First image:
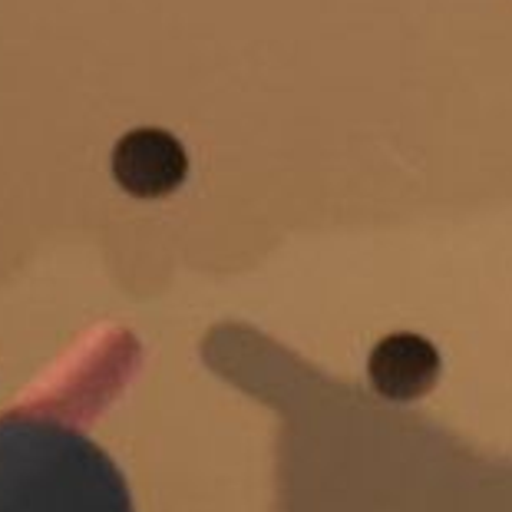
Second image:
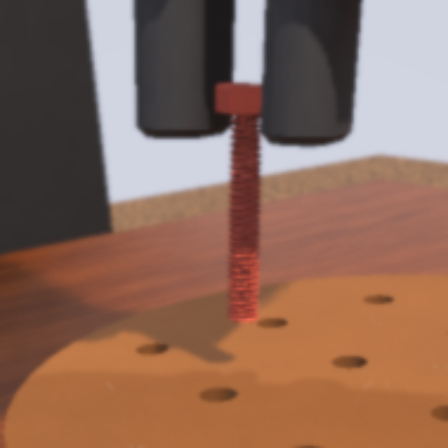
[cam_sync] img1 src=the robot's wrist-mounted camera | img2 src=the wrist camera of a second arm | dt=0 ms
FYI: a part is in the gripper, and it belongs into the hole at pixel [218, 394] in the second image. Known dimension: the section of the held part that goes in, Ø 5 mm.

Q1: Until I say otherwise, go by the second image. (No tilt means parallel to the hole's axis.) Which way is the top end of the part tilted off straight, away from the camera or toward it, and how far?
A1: Away from the camera, 2 degrees
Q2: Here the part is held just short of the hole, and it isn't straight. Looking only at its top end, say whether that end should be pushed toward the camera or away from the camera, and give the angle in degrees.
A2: Toward the camera, 2°
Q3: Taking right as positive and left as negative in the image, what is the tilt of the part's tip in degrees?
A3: -4°
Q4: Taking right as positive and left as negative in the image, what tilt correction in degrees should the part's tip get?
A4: 4°
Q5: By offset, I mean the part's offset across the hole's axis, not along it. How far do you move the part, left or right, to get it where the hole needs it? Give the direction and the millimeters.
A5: 4.4 mm left
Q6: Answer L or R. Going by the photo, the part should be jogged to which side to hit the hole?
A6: L
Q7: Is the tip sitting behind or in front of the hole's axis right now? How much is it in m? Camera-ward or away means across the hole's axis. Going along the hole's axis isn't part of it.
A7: Behind, 0.0106 m
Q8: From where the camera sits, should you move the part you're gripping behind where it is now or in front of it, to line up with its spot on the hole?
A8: In front
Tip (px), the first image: (111, 353)
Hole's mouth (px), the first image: (149, 163)
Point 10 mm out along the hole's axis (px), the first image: (92, 203)
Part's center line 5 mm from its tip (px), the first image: (77, 388)
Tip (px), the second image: (242, 318)
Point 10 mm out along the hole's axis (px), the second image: (214, 330)
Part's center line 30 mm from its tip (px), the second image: (246, 108)
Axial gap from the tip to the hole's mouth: 0.0081 m
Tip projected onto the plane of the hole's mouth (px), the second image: (245, 367)
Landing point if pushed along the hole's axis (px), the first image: (155, 310)
